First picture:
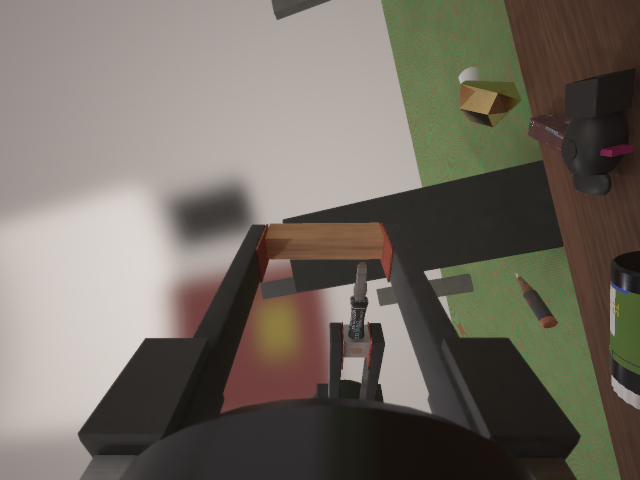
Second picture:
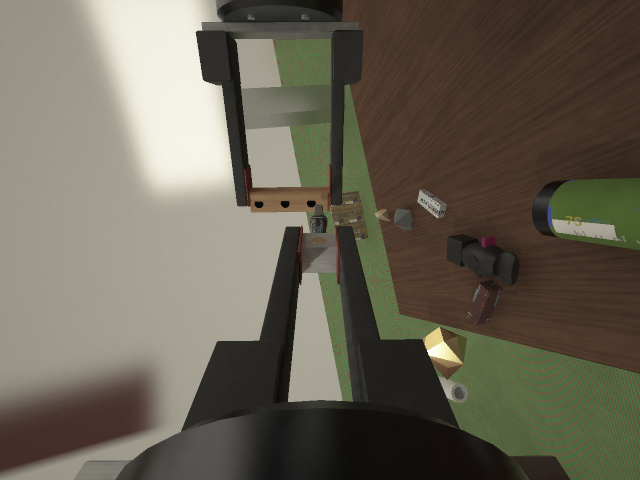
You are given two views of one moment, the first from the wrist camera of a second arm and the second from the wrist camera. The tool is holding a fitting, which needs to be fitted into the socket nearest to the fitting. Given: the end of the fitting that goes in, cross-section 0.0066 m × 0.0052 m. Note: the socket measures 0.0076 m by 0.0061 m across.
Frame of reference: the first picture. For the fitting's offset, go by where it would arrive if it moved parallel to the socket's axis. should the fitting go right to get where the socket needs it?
no
